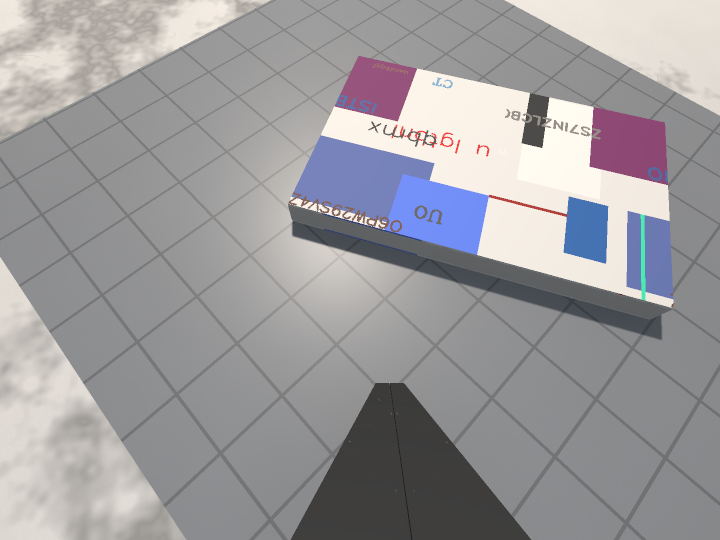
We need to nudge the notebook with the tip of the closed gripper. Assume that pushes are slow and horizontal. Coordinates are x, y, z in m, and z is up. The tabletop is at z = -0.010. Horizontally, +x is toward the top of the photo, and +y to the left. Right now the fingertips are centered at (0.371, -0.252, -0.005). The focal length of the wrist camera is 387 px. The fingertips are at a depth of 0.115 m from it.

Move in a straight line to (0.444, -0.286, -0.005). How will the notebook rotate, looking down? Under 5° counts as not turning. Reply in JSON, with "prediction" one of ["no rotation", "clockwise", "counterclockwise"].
{"prediction": "no rotation"}
